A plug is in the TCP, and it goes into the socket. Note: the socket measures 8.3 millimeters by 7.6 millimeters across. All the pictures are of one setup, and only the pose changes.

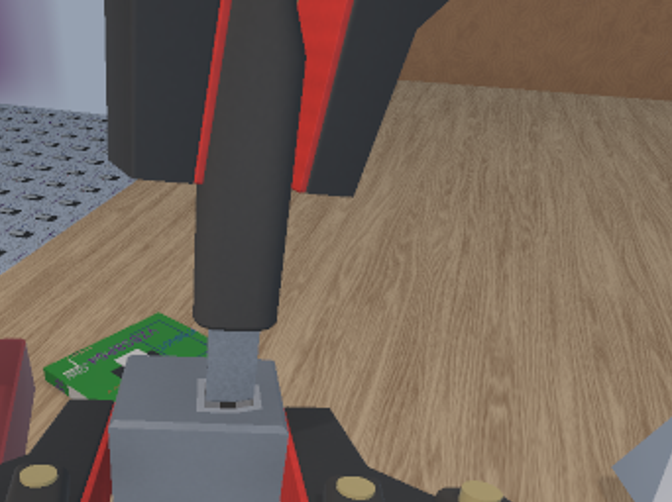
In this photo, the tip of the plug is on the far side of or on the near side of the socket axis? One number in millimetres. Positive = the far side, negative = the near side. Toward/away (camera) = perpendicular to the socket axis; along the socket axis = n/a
0
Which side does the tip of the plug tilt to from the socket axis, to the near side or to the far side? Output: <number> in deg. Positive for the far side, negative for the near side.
0
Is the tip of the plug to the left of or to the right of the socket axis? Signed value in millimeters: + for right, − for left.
0
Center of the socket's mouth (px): (228, 395)

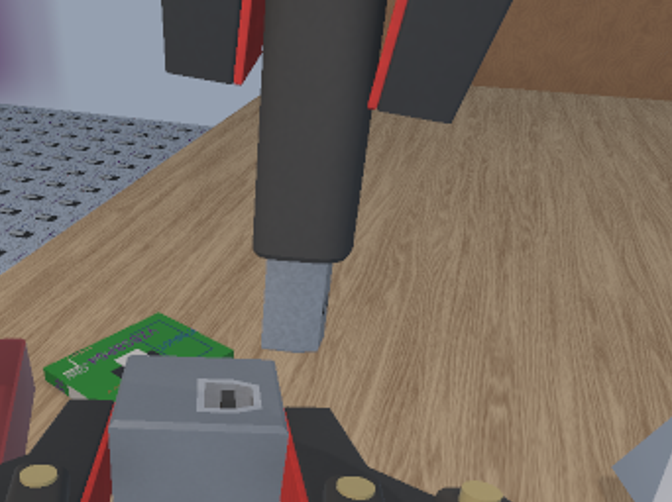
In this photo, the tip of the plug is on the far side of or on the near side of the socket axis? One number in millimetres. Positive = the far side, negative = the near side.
-5
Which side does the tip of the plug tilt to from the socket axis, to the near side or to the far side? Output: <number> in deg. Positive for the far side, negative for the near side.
-3
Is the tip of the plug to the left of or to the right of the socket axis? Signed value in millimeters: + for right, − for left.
+9
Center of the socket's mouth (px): (228, 395)

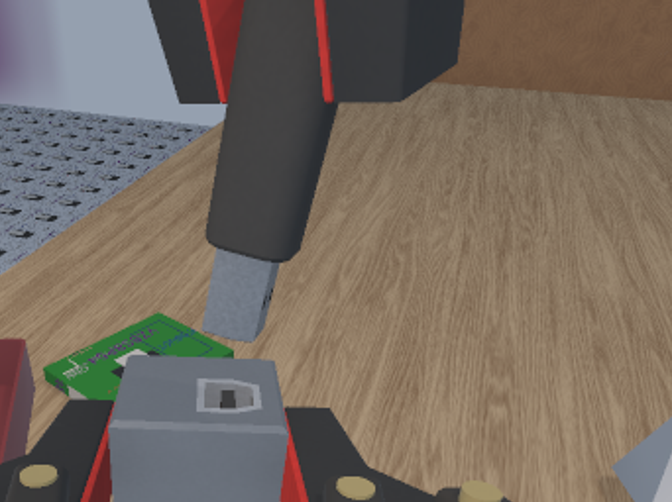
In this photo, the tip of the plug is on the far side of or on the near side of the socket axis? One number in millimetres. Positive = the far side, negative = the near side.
-2
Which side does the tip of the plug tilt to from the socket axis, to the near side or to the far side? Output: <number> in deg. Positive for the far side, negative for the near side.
+1
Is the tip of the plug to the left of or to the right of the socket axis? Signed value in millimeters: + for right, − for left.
0
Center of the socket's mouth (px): (228, 395)

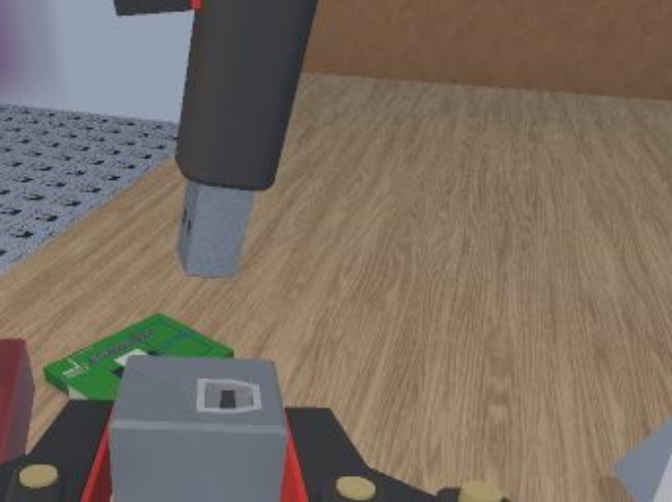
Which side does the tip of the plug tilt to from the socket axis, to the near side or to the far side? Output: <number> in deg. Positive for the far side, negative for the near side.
+6
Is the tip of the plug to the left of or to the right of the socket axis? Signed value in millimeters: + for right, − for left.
-4
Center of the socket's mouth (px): (228, 395)

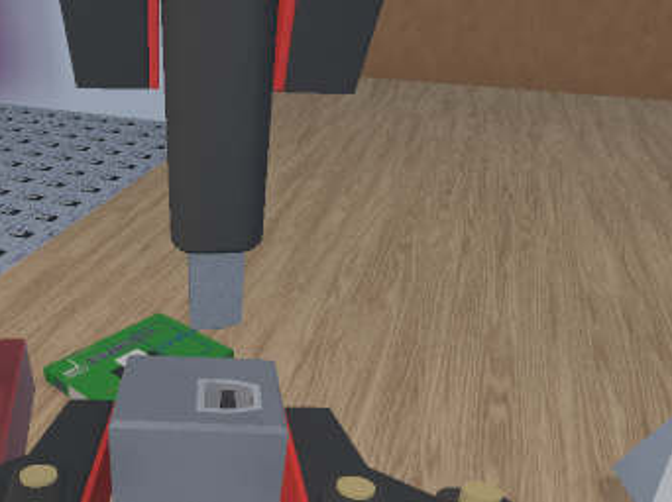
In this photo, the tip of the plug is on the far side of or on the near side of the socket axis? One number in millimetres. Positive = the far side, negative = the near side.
+1
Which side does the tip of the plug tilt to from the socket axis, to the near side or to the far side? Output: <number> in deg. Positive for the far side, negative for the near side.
+10
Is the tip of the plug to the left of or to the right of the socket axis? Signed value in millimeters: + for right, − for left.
-3
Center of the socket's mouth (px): (228, 395)
